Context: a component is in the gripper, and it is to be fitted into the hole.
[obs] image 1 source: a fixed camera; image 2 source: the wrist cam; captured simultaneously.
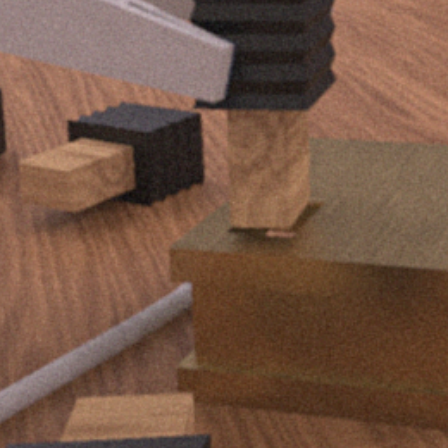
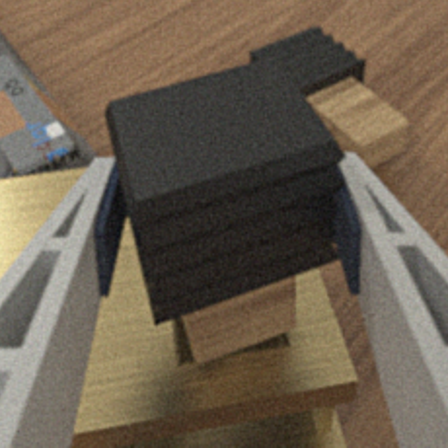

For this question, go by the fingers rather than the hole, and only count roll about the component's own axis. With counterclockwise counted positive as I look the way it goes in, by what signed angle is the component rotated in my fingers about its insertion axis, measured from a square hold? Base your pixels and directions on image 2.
18.1°
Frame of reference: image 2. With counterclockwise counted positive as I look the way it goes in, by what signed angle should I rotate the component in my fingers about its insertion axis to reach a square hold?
-18.1°
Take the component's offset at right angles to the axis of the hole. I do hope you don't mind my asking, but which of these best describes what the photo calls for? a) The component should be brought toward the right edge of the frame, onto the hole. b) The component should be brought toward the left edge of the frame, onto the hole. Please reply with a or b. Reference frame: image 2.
b
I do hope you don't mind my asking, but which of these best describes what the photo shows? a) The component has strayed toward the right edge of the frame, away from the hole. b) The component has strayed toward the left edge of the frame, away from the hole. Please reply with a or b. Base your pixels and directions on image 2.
a
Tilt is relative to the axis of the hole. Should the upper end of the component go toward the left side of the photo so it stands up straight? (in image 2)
No
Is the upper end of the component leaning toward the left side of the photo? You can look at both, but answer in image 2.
Yes
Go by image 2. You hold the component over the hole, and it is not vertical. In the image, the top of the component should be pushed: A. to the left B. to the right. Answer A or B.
B
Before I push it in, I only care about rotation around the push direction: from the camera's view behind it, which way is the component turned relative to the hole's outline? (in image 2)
Counterclockwise
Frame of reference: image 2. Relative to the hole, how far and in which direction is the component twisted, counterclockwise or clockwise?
It's twisted 8.7° counterclockwise.
